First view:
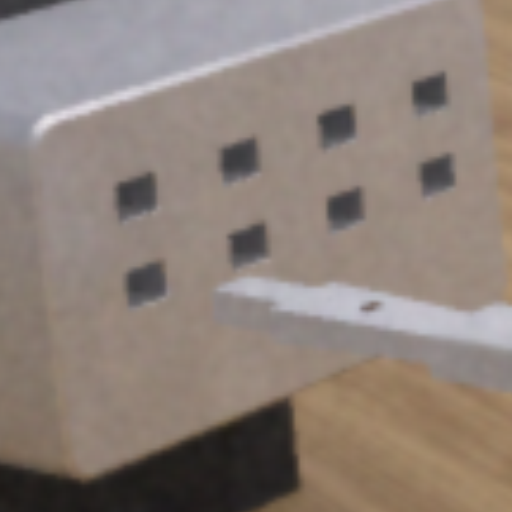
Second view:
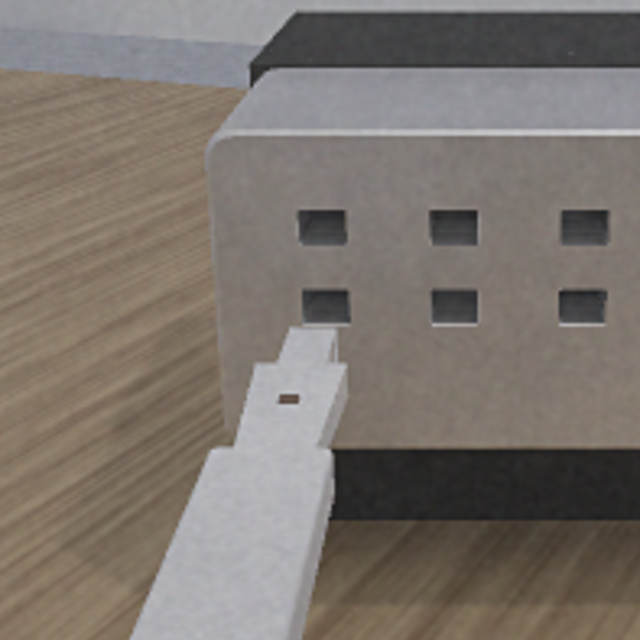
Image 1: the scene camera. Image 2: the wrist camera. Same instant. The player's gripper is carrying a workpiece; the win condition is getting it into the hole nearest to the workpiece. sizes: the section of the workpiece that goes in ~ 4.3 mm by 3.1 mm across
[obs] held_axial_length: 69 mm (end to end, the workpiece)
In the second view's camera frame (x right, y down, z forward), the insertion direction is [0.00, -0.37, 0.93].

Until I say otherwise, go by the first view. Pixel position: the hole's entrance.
(146, 284)

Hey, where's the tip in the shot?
(229, 299)

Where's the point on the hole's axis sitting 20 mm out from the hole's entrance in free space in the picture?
(307, 313)

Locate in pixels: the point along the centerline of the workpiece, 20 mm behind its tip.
(395, 328)

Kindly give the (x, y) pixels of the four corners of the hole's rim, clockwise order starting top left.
(124, 273), (163, 258), (167, 296), (129, 311)

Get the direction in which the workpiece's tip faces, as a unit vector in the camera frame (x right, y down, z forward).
[-0.85, -0.09, 0.51]

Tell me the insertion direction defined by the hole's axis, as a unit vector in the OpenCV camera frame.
[-0.85, -0.09, 0.51]

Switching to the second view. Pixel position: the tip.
(314, 343)

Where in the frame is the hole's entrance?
(325, 307)

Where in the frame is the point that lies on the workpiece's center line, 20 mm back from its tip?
(286, 430)

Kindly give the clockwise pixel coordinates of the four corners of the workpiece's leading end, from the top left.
(290, 328), (336, 328), (337, 359), (291, 359)

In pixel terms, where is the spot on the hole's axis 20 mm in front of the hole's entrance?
(301, 381)

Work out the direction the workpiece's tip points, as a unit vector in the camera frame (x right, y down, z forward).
[0.00, -0.37, 0.93]

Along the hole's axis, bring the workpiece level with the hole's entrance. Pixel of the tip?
(325, 307)

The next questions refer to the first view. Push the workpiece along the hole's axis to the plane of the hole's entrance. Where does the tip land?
(146, 284)

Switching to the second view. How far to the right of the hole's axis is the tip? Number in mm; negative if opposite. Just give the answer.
0.0

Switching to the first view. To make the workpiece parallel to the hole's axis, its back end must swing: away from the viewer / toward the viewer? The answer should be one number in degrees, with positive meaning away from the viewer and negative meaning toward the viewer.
0.0

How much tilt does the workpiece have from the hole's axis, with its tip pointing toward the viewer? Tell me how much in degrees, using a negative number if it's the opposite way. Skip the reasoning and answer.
0.0
